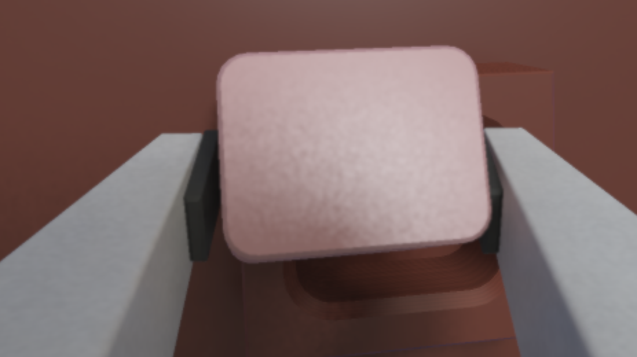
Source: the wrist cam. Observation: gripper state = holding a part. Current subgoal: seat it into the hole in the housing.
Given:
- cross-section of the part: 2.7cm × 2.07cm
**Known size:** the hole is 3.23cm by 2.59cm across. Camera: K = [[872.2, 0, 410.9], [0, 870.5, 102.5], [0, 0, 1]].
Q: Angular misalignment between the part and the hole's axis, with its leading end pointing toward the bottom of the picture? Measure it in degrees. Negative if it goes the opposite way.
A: 16.8

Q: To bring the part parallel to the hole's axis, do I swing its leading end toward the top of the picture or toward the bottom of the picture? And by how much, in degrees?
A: 16.8 deg up

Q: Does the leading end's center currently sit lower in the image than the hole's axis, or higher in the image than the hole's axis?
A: higher

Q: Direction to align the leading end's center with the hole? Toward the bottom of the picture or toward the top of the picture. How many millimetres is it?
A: 6.9 mm down

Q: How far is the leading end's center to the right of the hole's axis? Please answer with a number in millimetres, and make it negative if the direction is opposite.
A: -12.4
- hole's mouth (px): (403, 216)
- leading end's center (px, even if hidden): (324, 181)
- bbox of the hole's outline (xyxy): [291, 125, 508, 310]
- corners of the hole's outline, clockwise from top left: (291, 136), (505, 125), (508, 291), (298, 310)
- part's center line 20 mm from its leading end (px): (340, 164)
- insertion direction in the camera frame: [-0.20, -0.11, 0.97]
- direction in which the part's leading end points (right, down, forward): [-0.19, 0.19, 0.96]
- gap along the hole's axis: 5.4 mm
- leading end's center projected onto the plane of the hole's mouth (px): (320, 174)
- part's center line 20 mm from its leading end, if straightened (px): (342, 214)
